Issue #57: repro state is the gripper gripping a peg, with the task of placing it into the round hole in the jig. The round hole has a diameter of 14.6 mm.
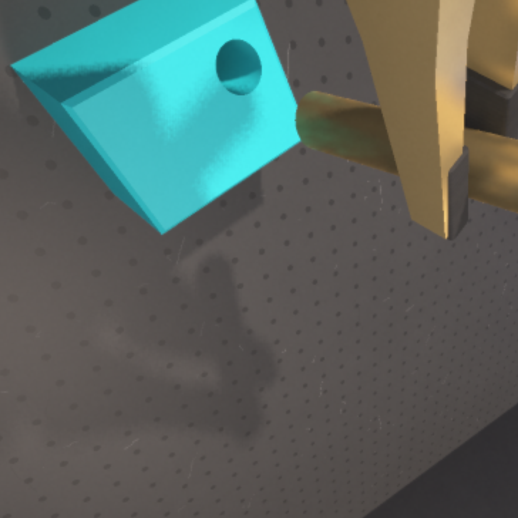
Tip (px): x=316, y=121
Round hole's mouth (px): x=239, y=68
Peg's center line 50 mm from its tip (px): x=462, y=161
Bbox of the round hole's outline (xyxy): [215, 38, 261, 95]
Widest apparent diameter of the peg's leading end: 58 px
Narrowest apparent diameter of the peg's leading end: 41 px
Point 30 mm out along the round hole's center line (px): x=300, y=98
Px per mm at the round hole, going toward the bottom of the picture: 3.7
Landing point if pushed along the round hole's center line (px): x=245, y=83
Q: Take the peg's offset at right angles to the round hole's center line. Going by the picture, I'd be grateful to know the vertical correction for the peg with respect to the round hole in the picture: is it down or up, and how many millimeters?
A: Up, 3.1 mm
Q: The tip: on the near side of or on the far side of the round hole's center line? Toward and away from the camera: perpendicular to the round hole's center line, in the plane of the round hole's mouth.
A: Far side
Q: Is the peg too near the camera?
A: No
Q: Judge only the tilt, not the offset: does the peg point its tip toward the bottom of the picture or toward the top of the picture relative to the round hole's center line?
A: Down
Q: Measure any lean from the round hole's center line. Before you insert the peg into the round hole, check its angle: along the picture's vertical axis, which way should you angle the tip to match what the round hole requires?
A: Up
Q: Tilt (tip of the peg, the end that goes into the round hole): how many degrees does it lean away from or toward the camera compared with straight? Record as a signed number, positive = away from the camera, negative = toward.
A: -2°
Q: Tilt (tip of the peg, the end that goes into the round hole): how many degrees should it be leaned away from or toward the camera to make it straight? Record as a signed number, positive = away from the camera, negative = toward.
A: 2°
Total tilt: 8°
